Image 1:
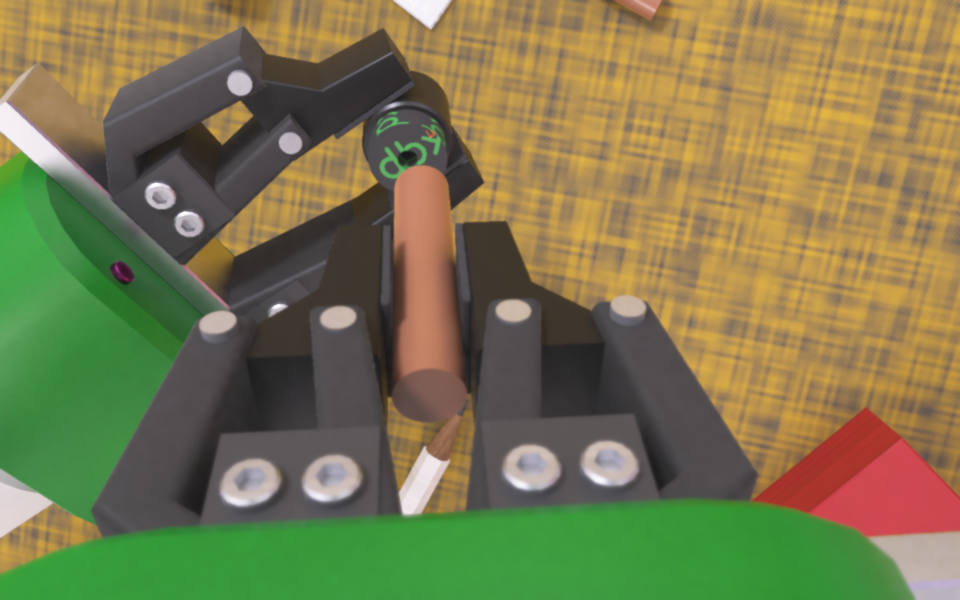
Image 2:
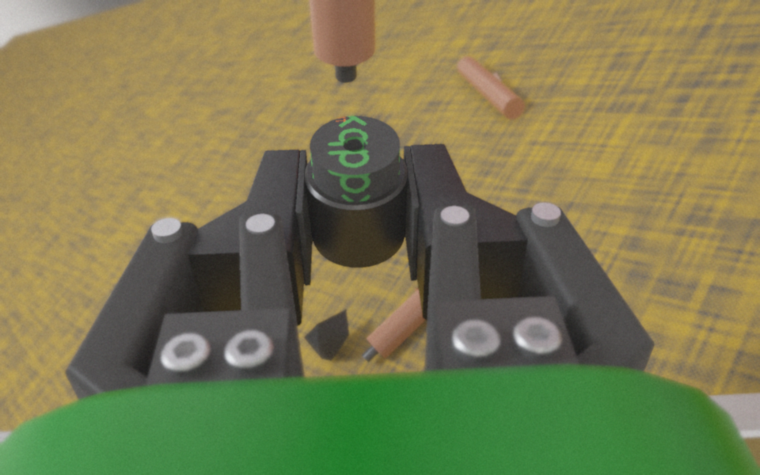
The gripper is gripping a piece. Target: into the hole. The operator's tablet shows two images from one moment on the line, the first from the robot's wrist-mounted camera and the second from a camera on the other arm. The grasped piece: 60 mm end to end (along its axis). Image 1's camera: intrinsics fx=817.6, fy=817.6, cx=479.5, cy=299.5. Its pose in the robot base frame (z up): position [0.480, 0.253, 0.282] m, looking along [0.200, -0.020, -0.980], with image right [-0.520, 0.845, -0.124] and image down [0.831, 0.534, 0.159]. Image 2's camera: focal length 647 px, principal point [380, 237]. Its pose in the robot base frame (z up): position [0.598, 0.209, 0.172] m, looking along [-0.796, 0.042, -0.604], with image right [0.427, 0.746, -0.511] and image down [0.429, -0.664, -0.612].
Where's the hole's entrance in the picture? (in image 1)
[407, 159]
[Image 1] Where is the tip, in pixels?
[421, 175]
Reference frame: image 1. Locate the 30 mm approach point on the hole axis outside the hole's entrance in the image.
[408, 240]
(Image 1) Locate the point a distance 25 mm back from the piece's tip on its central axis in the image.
[423, 248]
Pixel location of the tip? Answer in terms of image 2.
[346, 76]
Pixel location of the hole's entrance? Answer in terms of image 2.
[354, 143]
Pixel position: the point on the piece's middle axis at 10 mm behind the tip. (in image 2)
[343, 23]
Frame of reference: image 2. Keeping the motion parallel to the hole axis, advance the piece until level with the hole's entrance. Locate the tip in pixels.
[348, 131]
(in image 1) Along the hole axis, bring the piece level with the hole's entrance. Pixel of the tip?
[420, 147]
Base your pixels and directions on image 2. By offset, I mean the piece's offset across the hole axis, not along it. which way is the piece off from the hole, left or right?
left
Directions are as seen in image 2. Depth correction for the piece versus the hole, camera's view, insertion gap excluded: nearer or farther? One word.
nearer
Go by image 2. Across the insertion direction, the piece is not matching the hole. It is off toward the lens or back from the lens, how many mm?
Back from the lens, 3.7 mm.
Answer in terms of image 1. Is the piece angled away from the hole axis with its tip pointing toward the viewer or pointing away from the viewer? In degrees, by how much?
0.0°
